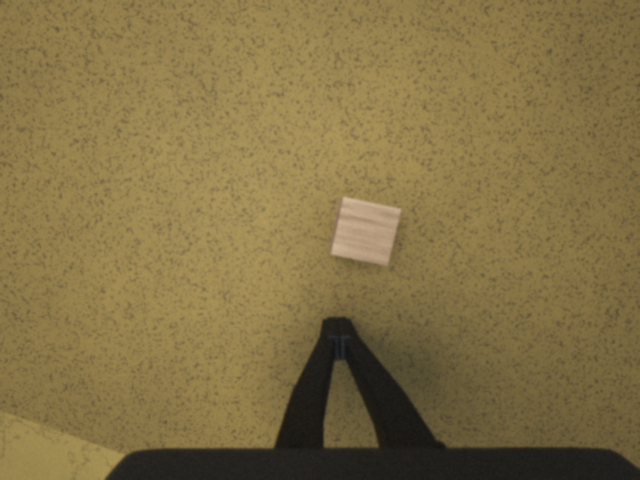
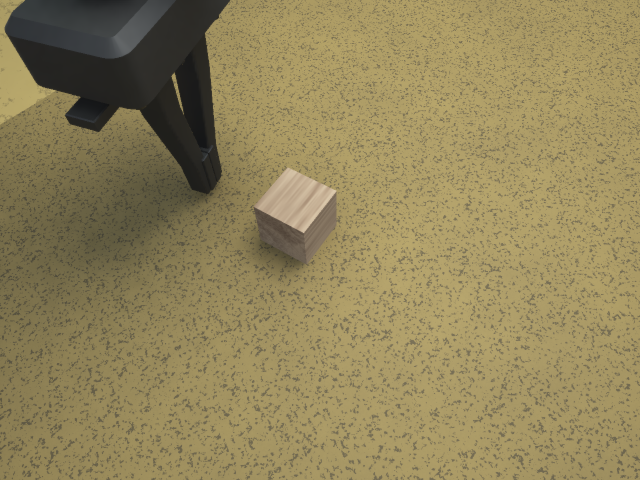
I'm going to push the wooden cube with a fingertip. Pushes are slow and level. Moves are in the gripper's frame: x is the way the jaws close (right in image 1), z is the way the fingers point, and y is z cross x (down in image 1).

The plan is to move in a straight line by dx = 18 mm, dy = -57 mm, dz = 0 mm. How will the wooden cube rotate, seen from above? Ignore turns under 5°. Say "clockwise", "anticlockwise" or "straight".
anticlockwise

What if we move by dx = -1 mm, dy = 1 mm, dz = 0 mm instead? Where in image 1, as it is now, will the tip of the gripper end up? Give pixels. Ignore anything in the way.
[335, 329]
